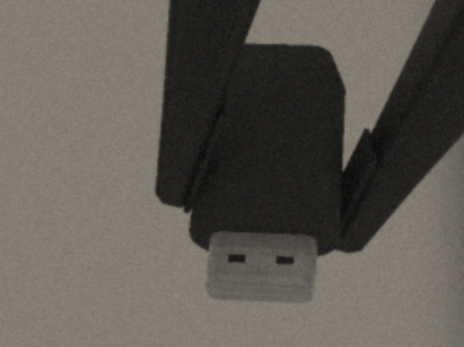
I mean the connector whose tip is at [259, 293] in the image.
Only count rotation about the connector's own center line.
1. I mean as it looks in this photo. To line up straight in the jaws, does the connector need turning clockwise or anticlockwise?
clockwise
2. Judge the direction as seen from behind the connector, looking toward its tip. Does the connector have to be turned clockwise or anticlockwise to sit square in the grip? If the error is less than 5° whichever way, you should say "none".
anticlockwise
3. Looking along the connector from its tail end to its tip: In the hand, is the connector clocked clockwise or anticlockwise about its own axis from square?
clockwise
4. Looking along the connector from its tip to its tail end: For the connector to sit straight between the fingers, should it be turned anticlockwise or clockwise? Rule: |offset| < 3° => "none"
clockwise
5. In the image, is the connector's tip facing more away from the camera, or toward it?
toward
